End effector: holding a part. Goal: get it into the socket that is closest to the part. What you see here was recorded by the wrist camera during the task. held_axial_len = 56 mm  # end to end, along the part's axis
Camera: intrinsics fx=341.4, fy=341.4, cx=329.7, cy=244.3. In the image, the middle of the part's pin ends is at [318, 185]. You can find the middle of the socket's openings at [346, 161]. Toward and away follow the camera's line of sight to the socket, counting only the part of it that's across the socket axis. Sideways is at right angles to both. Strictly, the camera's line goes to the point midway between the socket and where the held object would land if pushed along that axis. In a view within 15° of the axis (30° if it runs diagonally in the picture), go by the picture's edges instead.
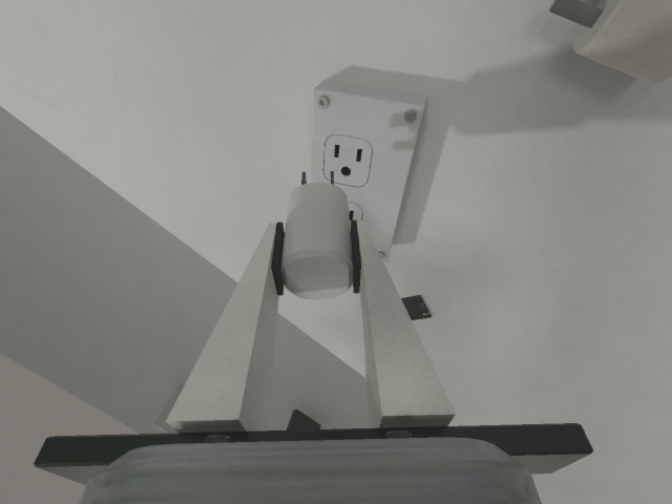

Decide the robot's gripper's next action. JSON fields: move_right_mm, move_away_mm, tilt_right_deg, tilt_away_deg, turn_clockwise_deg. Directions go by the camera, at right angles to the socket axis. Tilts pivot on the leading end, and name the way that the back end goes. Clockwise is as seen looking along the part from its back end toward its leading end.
{"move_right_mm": 6.0, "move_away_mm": 1.9, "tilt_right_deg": -18, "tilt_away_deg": 1, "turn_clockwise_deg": 5}

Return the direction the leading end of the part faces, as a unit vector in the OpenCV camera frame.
[-0.02, -0.72, 0.70]

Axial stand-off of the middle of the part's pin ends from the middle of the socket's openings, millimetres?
38.6 mm

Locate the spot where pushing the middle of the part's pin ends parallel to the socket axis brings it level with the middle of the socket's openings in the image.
[339, 153]

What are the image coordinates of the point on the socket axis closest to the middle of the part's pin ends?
[327, 195]

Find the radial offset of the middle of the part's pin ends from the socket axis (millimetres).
6.3 mm
